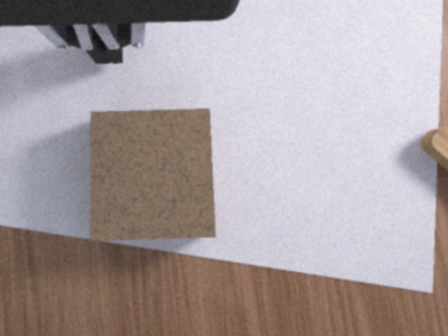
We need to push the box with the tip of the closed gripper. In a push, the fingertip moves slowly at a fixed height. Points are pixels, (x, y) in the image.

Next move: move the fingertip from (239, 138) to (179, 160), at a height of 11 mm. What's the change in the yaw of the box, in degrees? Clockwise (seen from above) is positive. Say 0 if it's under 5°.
0
